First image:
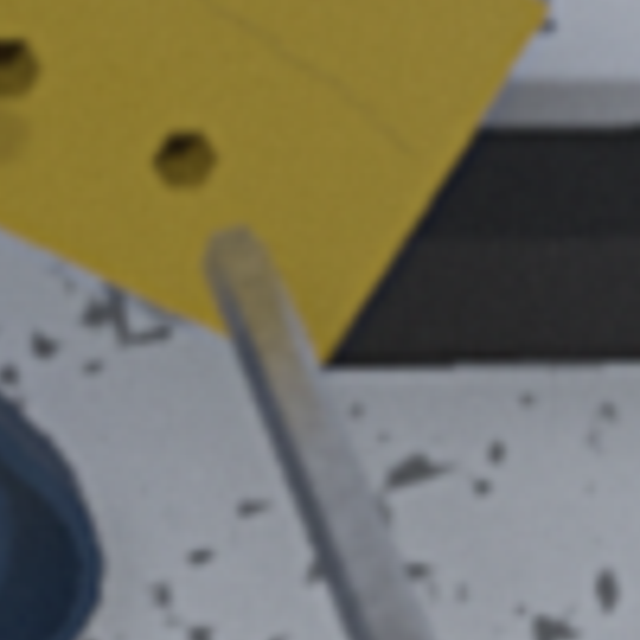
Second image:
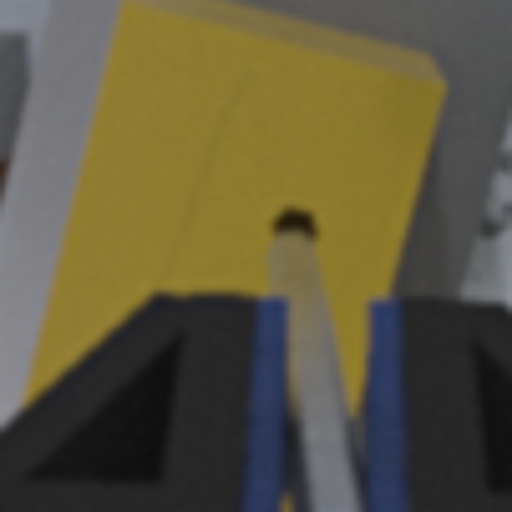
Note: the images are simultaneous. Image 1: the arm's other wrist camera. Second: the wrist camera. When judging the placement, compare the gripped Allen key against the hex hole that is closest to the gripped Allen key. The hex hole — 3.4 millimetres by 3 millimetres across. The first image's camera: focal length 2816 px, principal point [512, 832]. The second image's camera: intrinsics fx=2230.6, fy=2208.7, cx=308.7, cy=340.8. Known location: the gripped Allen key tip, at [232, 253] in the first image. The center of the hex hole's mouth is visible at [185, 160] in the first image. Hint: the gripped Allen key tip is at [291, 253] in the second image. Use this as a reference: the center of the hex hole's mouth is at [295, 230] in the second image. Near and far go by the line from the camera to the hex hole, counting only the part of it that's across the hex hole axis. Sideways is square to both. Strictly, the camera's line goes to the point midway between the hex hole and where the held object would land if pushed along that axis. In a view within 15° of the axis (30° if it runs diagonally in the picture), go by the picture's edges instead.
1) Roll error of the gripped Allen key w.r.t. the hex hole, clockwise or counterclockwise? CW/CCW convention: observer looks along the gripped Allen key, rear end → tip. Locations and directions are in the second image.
Counterclockwise

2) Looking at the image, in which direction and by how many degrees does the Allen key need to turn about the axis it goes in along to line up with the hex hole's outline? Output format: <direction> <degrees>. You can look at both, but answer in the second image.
clockwise 13.6

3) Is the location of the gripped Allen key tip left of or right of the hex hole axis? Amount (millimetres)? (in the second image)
0 mm

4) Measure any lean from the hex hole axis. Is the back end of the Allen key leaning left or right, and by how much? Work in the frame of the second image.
Right, 2.7°

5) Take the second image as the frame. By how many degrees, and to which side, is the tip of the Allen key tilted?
2.7° to the left

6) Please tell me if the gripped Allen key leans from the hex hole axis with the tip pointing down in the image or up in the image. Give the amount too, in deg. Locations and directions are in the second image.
0.8 degrees up
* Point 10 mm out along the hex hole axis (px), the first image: [231, 251]
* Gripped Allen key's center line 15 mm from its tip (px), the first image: [303, 424]
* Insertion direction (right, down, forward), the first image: [-0.30, -0.59, 0.75]
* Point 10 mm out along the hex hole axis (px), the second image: [291, 253]
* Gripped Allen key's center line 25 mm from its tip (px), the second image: [303, 336]
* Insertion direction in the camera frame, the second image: [0.01, -0.20, 0.98]
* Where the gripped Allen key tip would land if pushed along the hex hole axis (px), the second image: [294, 229]
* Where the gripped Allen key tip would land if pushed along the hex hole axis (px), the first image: [185, 160]
